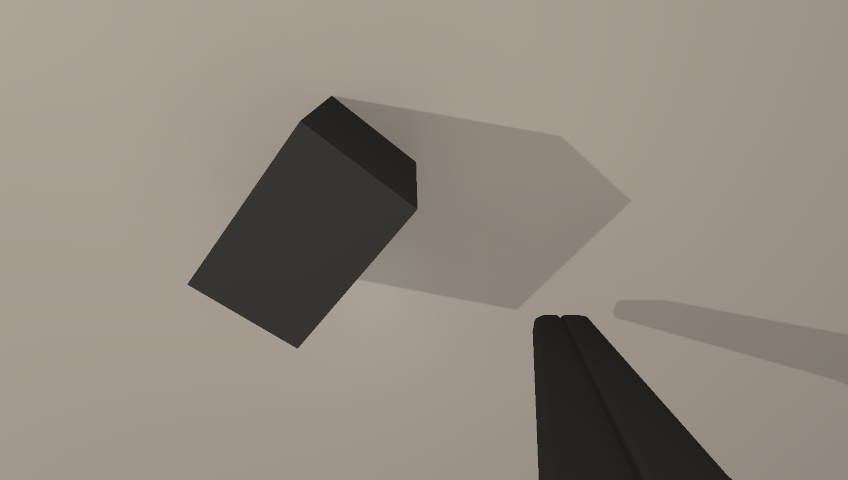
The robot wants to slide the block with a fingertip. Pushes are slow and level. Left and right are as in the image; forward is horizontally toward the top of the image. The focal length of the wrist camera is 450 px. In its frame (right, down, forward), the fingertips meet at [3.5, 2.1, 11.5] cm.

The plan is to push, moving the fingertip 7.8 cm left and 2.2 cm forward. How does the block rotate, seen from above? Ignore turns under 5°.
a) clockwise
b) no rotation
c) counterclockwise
a
